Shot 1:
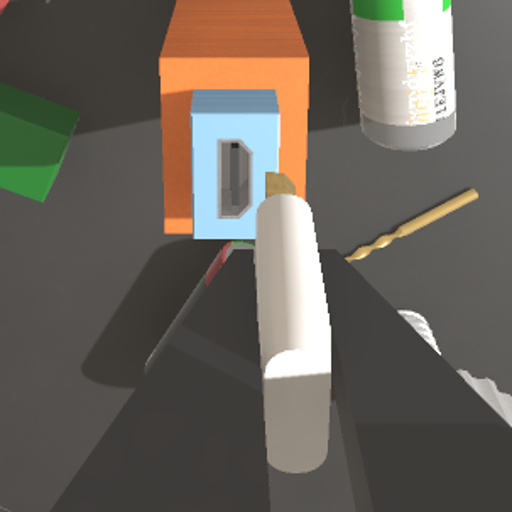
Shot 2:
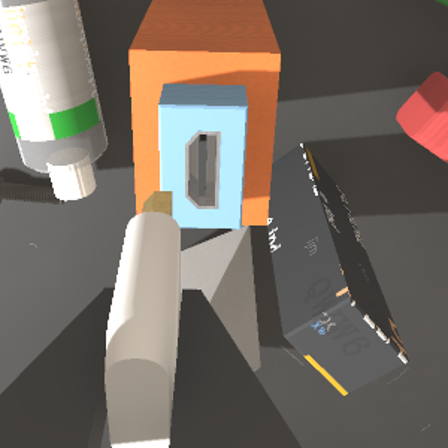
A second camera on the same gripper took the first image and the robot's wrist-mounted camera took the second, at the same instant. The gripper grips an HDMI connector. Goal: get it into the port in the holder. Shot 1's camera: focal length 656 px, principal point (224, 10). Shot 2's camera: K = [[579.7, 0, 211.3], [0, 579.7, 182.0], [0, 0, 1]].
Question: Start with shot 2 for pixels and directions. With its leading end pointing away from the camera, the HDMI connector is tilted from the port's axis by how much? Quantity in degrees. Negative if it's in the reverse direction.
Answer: 0

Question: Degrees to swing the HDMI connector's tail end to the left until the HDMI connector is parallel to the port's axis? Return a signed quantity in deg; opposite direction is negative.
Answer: 2

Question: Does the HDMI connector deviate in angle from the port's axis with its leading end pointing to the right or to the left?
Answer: Left

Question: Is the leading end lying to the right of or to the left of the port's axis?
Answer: Left

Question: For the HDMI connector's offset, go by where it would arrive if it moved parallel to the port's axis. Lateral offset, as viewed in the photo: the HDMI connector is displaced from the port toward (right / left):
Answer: Left

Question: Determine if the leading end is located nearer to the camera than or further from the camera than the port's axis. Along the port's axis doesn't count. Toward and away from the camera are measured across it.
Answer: Further
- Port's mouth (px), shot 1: (235, 179)
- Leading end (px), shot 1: (279, 212)
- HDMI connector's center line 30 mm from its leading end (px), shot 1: (293, 369)
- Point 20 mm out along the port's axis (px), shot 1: (236, 250)
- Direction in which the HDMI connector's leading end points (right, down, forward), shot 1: [0.03, -0.27, 0.96]
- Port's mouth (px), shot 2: (202, 171)
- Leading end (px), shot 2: (158, 228)
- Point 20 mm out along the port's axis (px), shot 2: (199, 233)
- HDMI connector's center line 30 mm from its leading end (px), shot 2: (142, 372)
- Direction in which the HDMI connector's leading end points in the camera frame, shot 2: [-0.02, -0.48, 0.88]
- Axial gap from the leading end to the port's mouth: 14.7 mm
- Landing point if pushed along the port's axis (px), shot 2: (165, 184)
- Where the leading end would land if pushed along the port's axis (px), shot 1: (273, 164)

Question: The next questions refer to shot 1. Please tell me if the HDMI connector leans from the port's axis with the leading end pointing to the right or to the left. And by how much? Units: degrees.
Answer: Right, 2 degrees

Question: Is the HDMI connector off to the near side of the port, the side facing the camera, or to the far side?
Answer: near

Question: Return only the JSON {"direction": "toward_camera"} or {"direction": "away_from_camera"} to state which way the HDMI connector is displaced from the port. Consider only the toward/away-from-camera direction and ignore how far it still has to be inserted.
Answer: {"direction": "toward_camera"}
